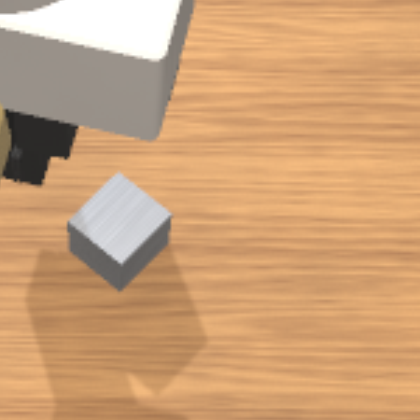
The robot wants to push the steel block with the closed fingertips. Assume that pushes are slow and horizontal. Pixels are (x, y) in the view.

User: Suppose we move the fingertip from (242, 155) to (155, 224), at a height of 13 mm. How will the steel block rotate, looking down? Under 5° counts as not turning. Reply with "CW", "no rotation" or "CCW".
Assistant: CW
